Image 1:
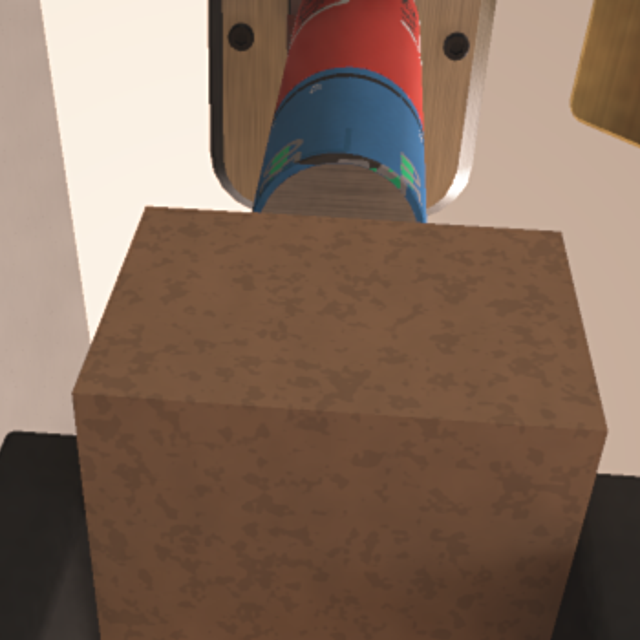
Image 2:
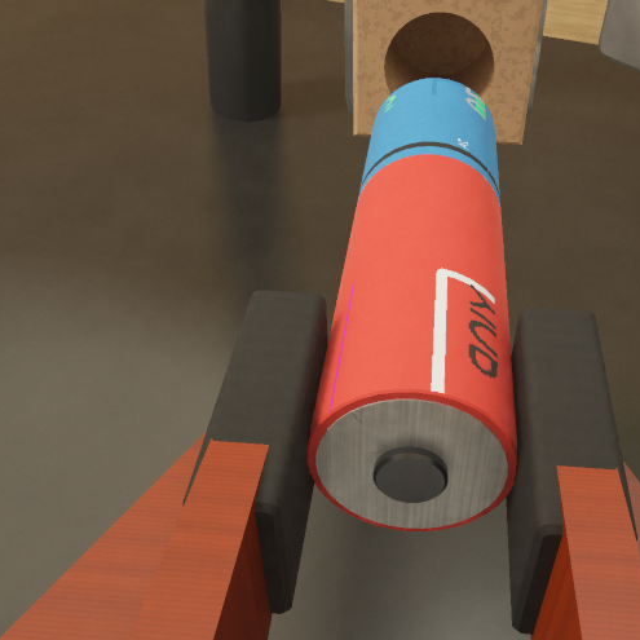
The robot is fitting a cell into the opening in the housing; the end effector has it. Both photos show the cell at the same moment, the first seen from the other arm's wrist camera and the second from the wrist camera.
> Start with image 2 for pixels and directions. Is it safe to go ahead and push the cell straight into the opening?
Yes. It's lined up and straight, so push it straight in.
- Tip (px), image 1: [337, 240]
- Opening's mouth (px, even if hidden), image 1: [320, 395]
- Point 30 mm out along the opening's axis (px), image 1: [337, 227]
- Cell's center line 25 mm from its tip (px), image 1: [346, 141]
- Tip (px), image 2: [433, 137]
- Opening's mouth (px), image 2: [439, 69]
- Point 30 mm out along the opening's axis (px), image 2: [433, 145]
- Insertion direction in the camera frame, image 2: [0.07, -0.65, 0.76]
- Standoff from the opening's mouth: 27.6 mm
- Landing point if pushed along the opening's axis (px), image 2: [438, 68]
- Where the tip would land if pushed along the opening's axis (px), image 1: [322, 396]
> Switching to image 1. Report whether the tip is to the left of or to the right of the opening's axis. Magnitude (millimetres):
0.1 mm right
